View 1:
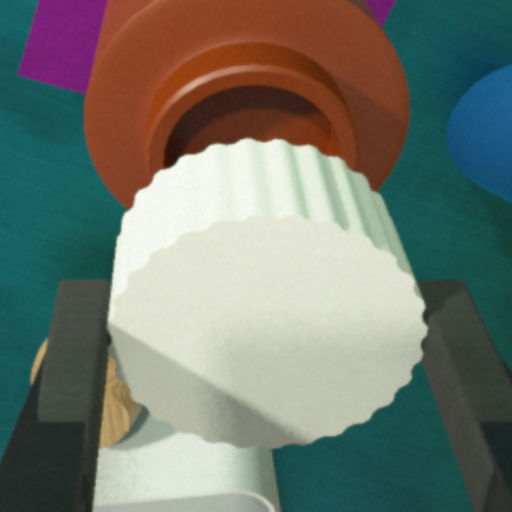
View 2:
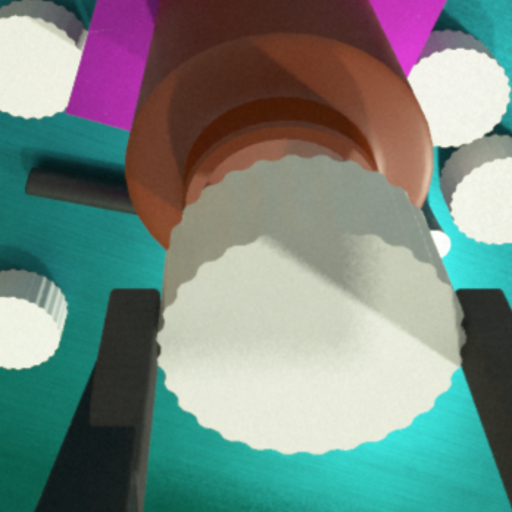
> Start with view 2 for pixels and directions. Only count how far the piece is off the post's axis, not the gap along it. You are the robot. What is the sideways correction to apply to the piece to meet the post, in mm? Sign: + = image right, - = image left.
-1.9 mm

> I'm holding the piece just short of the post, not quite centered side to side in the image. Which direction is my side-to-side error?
Rightward.

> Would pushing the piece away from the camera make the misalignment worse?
No

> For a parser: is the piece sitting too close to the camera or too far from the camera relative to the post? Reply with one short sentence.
It is too close to the camera.

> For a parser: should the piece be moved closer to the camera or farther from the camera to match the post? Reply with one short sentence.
It should be moved farther from the camera.
